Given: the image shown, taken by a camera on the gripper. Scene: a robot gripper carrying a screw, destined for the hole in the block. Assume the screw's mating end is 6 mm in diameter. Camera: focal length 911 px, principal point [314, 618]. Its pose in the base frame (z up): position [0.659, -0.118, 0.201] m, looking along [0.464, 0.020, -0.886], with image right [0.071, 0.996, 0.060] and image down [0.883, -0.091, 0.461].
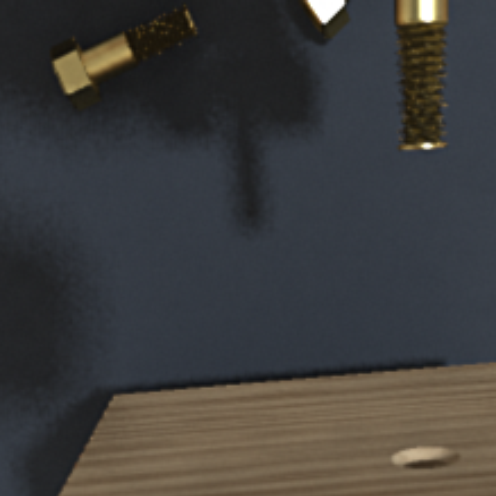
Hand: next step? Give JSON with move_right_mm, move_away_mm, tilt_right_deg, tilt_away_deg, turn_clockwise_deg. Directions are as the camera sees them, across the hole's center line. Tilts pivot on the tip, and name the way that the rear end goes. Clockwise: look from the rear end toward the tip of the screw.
{"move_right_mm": -0.1, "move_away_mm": 0.0, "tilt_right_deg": 0, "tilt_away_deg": 0, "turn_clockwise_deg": 0}
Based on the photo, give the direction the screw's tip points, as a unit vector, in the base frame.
[1.00, -0.01, 0.00]
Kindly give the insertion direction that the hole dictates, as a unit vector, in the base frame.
[1.00, 0.00, 0.00]
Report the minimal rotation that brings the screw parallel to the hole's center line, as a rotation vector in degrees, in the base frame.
[0, 0, 0]
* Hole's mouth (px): [426, 457]
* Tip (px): [422, 148]
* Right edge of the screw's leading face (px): [447, 146]
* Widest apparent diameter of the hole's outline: 49 px
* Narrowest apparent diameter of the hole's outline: 15 px
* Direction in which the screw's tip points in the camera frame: [0.06, 0.88, 0.46]
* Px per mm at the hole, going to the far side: 2.3
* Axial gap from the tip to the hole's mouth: 37.1 mm
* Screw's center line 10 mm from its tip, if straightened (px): [420, 47]
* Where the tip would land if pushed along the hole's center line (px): [426, 457]
